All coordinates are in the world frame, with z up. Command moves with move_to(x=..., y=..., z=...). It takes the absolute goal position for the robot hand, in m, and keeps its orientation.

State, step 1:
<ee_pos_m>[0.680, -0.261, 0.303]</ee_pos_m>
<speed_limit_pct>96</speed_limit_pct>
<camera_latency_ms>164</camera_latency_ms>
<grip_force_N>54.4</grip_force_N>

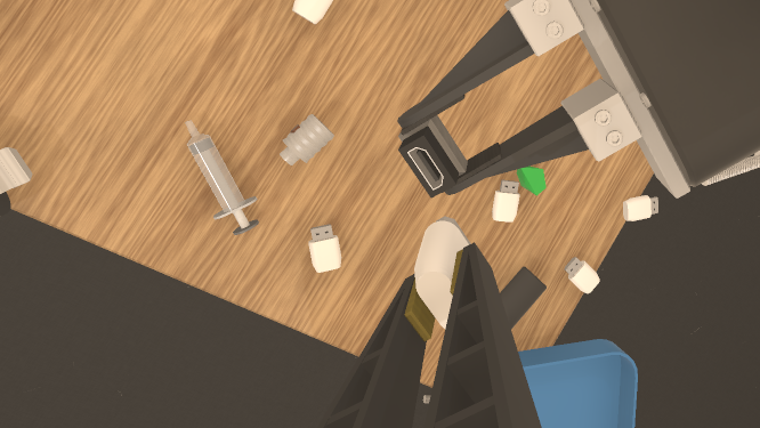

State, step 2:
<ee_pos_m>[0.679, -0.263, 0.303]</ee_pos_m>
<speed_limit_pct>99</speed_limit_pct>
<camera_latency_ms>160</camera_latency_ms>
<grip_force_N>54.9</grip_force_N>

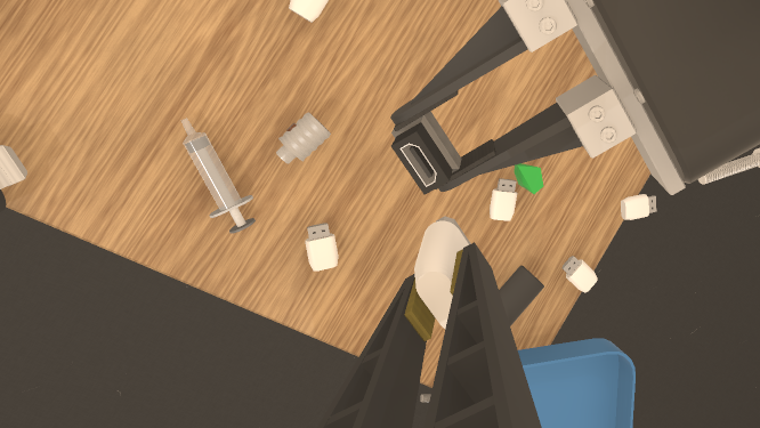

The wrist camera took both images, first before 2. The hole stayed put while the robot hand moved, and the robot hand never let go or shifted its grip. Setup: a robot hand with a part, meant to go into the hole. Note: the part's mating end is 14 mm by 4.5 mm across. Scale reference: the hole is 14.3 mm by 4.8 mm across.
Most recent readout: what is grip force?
54.9 N
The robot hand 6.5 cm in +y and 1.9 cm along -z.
move_to(x=0.679, y=-0.198, z=0.284)
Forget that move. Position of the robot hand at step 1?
[0.680, -0.261, 0.303]
